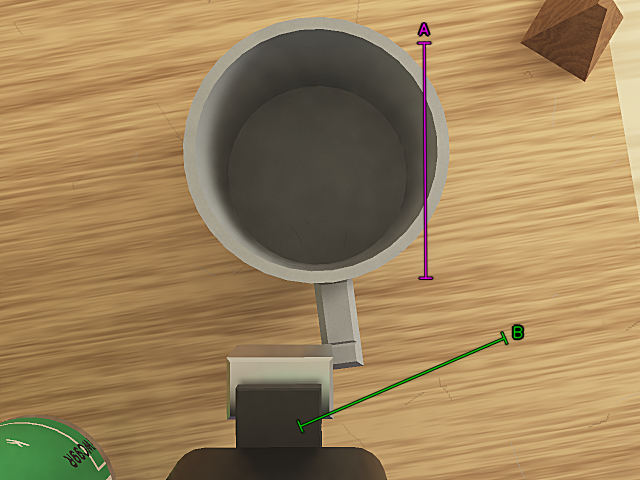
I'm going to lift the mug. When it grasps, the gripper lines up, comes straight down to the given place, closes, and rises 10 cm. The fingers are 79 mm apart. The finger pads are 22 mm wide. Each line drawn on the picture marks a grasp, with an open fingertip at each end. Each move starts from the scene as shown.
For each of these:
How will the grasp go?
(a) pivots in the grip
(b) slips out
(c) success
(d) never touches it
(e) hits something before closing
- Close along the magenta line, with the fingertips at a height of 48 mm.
b
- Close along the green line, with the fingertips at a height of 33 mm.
d
